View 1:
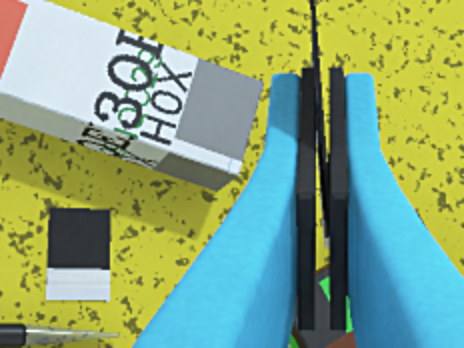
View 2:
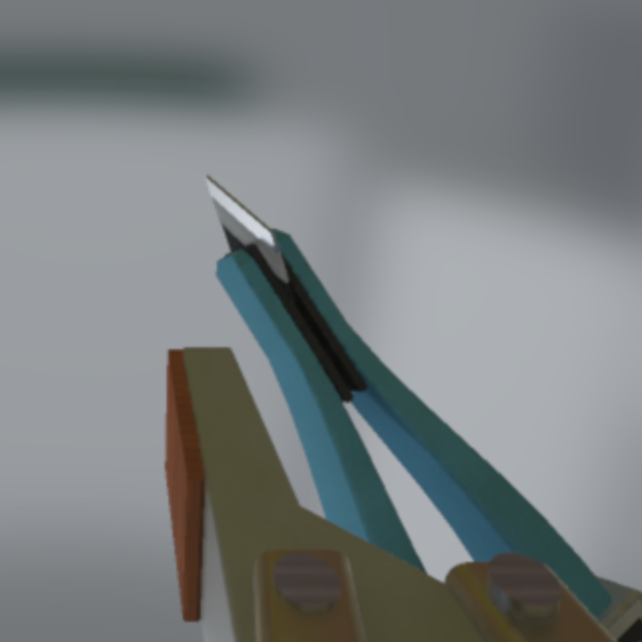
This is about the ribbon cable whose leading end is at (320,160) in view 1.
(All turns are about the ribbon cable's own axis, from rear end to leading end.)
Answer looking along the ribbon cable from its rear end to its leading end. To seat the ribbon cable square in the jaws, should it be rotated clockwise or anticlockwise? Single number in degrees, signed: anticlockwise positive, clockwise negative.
-4

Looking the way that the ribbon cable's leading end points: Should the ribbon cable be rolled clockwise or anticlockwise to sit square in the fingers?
Clockwise

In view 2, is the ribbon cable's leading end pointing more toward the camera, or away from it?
Toward

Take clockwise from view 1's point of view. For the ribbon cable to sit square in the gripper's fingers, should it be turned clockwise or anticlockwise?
Clockwise
